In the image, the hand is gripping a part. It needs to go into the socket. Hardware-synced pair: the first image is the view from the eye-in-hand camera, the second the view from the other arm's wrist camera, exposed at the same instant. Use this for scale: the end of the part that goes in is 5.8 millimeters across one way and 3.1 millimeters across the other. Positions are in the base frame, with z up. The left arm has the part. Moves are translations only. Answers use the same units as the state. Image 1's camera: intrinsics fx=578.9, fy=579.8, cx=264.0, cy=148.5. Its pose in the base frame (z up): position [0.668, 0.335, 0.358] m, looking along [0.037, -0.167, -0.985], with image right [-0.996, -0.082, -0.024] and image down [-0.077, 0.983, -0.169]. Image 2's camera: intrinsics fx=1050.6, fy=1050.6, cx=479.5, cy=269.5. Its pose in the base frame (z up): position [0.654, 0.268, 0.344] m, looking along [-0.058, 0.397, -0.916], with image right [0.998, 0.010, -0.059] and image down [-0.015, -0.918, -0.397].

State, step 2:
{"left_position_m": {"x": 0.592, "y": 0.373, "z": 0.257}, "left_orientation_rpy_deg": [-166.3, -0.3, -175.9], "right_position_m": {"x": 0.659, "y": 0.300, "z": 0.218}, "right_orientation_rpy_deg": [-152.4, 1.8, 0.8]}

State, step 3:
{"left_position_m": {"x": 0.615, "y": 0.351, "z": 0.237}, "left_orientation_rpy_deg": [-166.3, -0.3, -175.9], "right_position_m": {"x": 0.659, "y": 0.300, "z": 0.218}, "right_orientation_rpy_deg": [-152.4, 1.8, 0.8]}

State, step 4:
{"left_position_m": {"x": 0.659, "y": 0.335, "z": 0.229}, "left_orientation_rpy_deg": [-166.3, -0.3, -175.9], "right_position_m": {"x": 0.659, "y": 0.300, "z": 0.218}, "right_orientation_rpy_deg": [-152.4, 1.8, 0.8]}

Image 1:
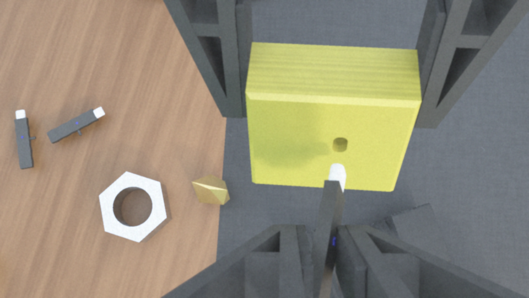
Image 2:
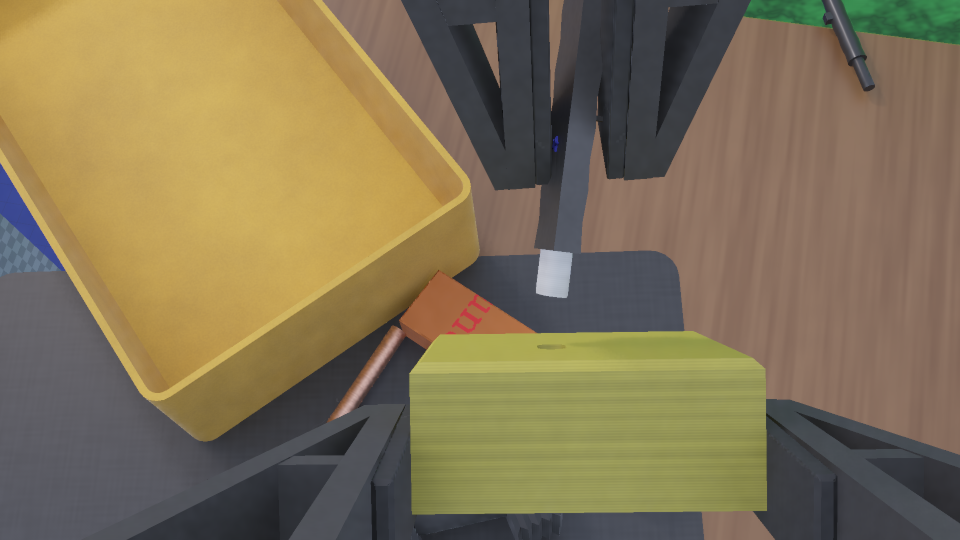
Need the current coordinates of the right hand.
{"x": 0.659, "y": 0.300, "z": 0.218}
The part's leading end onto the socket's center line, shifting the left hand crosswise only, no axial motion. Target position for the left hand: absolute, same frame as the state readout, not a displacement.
{"x": 0.659, "y": 0.334, "z": 0.230}
